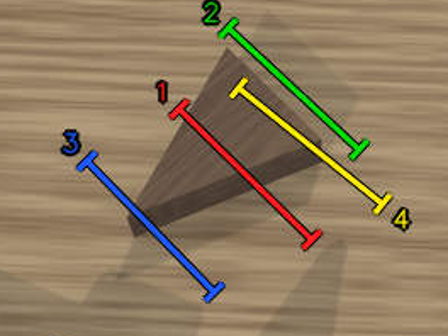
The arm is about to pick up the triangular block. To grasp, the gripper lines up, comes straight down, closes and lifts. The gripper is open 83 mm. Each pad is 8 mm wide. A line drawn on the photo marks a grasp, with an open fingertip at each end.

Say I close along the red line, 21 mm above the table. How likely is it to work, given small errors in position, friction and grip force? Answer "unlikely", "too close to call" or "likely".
likely
